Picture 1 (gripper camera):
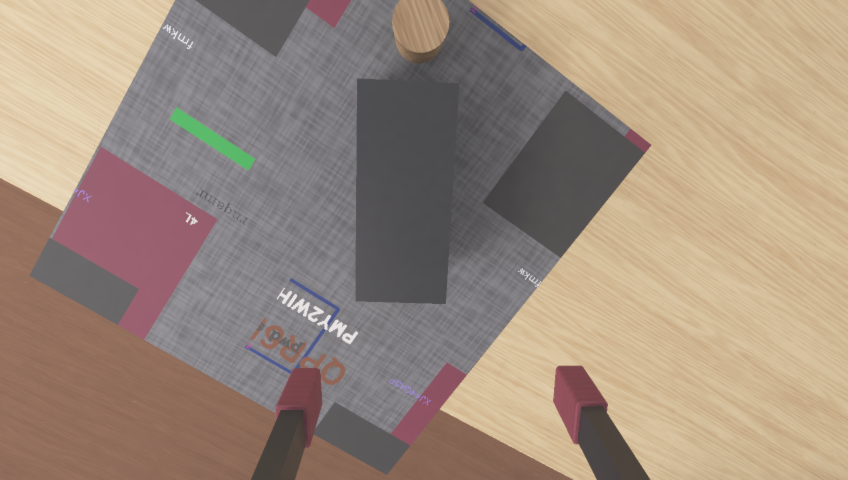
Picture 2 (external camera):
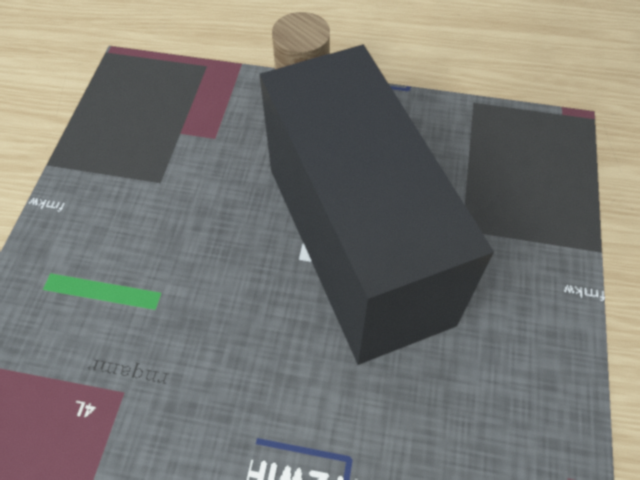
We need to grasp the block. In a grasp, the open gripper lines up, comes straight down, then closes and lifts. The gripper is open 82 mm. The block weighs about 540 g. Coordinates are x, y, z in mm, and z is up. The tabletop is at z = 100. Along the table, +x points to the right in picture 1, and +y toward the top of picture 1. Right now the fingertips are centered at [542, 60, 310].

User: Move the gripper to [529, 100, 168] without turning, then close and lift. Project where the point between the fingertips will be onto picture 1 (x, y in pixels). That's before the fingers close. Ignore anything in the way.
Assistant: [404, 201]

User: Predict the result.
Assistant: It's held firmly, and lifts cleanly.
